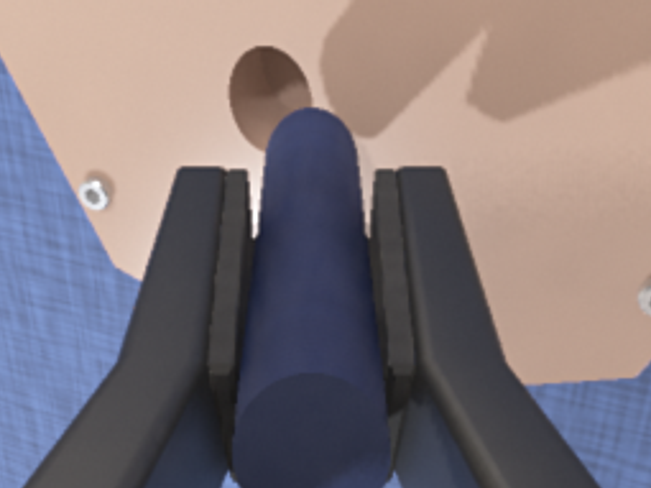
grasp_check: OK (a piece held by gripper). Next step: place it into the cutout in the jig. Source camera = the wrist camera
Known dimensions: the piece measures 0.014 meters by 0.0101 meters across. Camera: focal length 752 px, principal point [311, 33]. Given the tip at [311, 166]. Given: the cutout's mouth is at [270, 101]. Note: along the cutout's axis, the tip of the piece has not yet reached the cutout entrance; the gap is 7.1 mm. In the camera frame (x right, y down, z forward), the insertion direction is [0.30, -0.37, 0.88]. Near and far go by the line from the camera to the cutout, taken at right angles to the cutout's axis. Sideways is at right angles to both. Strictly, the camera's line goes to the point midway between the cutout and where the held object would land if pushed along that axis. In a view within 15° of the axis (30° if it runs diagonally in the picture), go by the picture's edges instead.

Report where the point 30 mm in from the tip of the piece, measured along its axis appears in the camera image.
[311, 392]

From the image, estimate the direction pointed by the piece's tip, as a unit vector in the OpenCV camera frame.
[0.00, -0.36, 0.93]

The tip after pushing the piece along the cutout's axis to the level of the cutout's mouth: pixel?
[329, 133]

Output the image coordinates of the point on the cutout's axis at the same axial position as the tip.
[247, 132]

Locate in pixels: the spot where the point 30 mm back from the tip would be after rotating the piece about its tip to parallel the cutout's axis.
[188, 386]

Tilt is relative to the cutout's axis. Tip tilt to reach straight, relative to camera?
10.1° toward the camera.

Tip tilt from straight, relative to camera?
10.1° away from the camera.

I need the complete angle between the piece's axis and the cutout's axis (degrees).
17.2°
